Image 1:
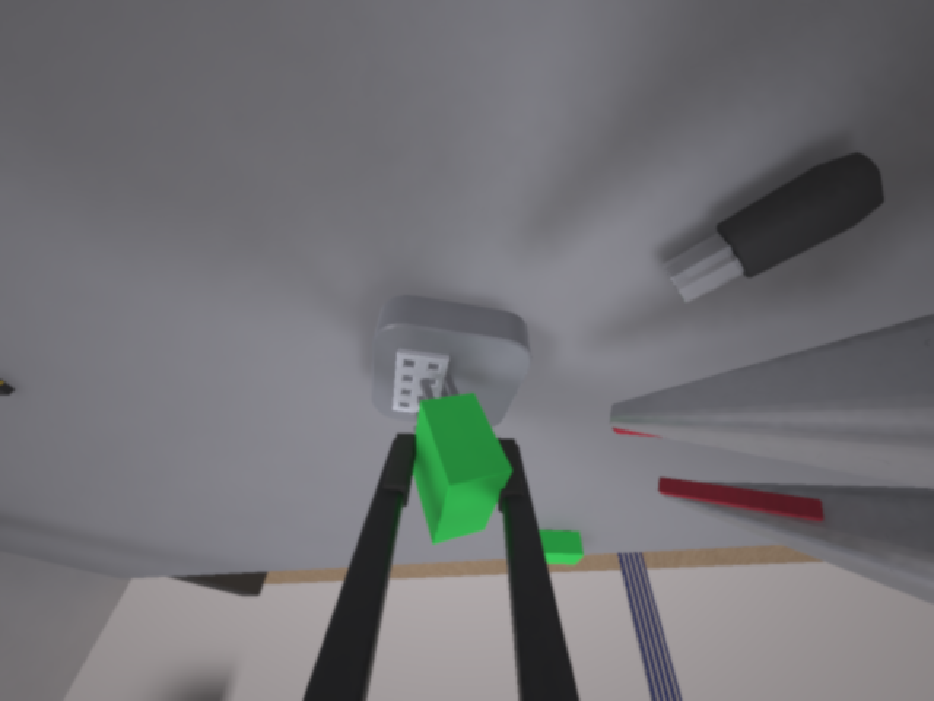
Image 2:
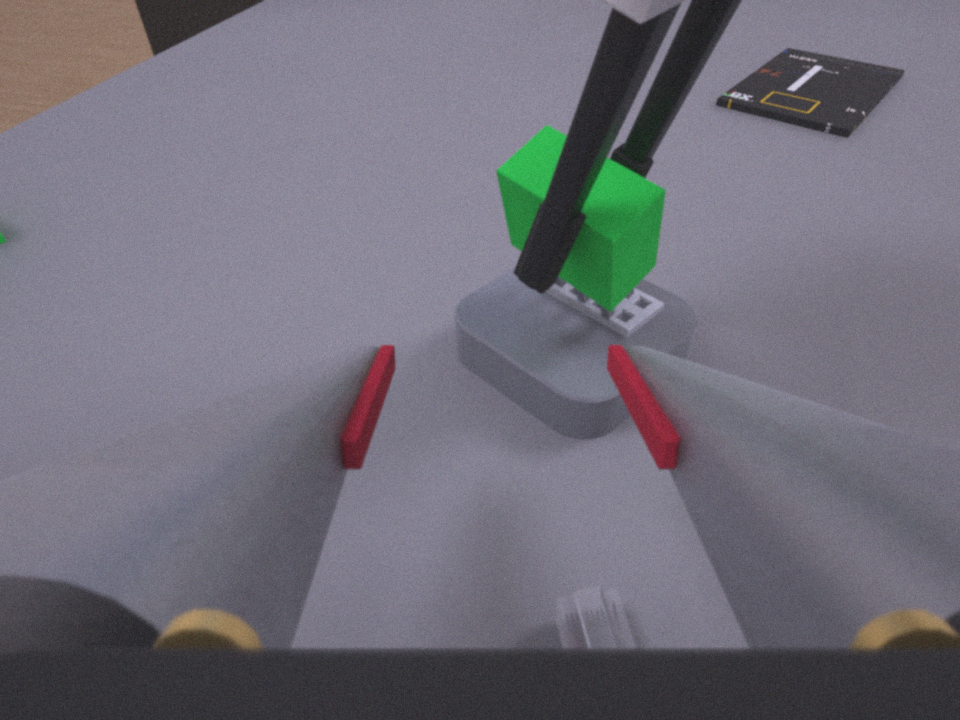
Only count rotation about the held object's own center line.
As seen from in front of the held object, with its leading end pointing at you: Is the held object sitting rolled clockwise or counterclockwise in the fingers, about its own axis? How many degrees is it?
8 deg counterclockwise
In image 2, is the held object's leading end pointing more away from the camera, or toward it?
away
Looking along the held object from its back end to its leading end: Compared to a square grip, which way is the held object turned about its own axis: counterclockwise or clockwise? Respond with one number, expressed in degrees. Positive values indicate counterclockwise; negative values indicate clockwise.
-8
